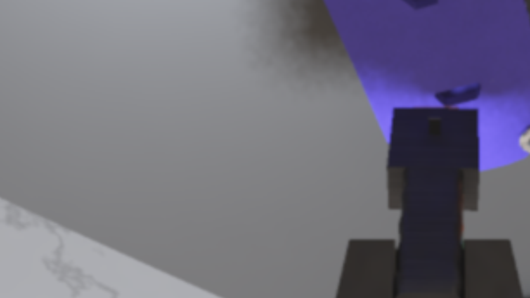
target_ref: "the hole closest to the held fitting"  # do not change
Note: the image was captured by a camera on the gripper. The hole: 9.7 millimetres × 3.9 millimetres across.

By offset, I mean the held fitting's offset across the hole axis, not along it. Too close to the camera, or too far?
Too close.
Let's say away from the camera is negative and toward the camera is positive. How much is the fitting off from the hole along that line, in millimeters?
+3.0 mm
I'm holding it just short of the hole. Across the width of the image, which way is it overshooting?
To the left.
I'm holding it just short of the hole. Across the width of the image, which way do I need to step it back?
To the right.
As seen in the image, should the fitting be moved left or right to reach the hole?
Right
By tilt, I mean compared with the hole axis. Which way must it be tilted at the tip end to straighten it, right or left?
left
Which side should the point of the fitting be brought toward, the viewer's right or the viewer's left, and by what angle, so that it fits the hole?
The viewer's left, 2°
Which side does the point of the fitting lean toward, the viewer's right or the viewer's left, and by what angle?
The viewer's right, 2°
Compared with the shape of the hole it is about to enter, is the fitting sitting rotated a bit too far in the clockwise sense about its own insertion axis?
Yes
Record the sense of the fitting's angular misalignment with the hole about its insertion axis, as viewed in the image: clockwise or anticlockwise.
clockwise
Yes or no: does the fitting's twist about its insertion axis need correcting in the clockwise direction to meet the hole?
No
